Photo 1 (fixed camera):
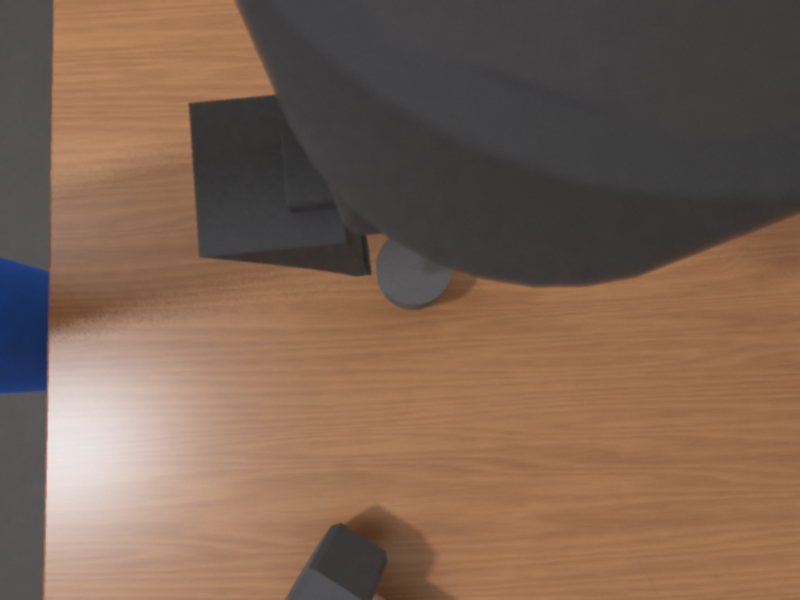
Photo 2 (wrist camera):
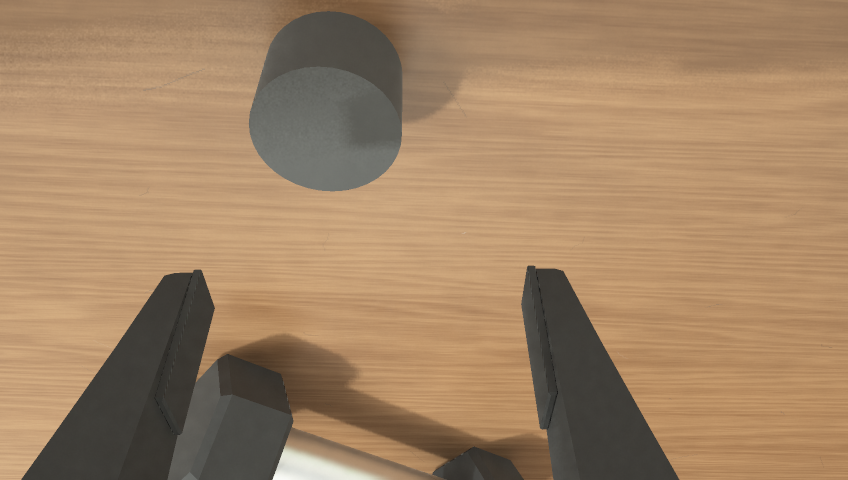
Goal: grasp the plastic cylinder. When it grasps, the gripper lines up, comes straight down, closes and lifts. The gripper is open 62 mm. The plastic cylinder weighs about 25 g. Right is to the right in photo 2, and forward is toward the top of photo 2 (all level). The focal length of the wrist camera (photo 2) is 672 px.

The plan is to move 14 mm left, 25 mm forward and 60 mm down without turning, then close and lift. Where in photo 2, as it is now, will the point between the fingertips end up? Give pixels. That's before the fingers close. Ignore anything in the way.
(312, 22)

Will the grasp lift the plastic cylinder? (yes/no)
no
